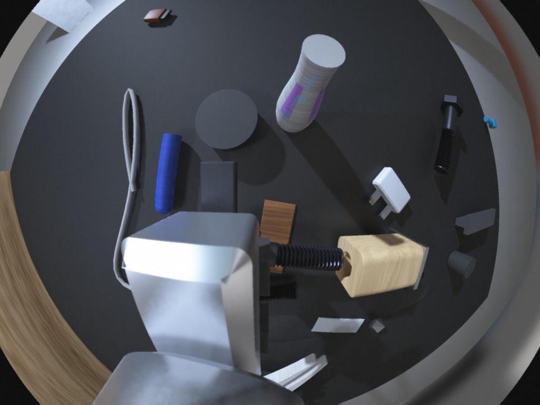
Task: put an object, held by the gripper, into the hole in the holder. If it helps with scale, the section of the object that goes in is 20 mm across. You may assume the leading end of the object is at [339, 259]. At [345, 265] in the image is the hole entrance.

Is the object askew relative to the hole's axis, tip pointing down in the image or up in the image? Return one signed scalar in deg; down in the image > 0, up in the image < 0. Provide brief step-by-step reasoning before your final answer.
Tip at [339, 259]
50 mm back along its center line: [280, 255]
If it were straight, that would be at [280, 261]
The difference has a component of 6.1 px up in the image
At about 1.25 px/mm, that's 6.1 / 1.25 = 4.9 mm
Its rear end leans asin(4.9 / 50) = 6° that way, so its tip points down in the image
Answer: +6

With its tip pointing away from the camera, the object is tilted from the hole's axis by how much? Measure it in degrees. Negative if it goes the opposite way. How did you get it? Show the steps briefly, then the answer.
If it were straight, the object would be seen about 68° from end-on
It's seen about 65° from end-on
Its rear end leans 68 - 65 = 3° towards the camera, so its tip points away from the camera
Answer: +3

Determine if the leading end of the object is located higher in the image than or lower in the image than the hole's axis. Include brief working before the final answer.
Tip at [339, 259], hole at [345, 265]
Gap along the axis ≈ 8.0 mm
Pushed straight in, it lands at [347, 258]
Its miss has a component of 6.4 px up in the image
Scale that way ≈ 1.14 px/mm
Offset = 6.4 / 1.14 = 5.6 mm
Answer: higher
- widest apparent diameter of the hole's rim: 24 px
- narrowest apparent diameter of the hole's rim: 9 px
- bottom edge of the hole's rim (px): [345, 277]
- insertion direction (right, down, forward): [1.00, 0.02, 0.02]
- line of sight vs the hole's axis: 67°
